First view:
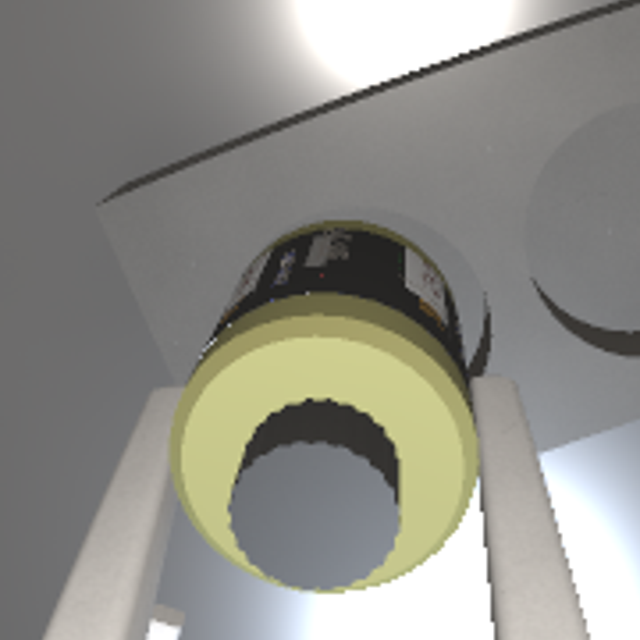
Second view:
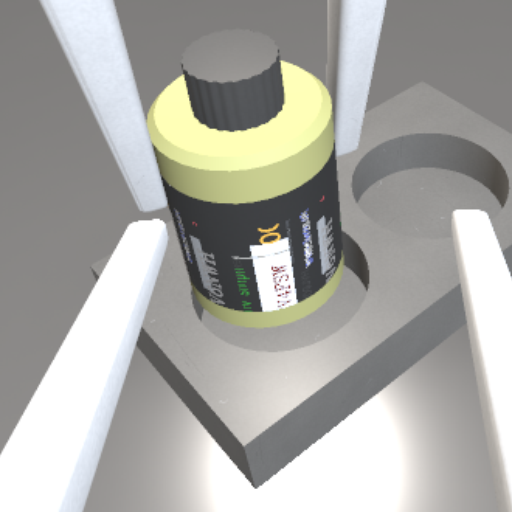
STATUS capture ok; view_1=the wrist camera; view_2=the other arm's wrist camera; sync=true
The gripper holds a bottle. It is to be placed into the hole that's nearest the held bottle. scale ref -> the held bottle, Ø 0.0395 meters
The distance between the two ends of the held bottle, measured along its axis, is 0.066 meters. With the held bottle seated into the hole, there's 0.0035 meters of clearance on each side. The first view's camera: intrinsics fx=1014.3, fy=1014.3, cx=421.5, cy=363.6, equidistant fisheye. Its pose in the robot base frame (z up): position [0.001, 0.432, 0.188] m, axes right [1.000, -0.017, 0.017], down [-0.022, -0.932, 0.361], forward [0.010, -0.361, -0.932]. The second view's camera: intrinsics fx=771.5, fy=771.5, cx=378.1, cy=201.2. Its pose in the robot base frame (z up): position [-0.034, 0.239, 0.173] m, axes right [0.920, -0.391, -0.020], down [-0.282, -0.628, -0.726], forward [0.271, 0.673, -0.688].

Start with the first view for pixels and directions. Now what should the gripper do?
Shift the bottle 2.8 mm to the right. Then push it straight in.
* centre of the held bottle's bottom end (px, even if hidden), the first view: [344, 328]
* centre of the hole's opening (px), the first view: [359, 336]
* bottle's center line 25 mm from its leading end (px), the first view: [335, 382]
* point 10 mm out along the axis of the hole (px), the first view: [357, 356]
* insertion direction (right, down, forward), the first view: [-0.02, -0.36, 0.93]
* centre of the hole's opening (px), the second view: [280, 278]
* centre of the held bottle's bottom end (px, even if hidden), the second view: [268, 271]
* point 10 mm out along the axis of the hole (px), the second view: [276, 252]
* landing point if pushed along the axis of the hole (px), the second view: [269, 275]
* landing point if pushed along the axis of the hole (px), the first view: [345, 325]
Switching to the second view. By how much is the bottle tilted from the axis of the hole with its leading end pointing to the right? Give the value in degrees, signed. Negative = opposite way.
0.0
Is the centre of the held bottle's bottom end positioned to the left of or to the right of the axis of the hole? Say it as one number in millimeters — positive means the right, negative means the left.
-2.8
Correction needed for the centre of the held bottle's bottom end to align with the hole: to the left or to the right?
right
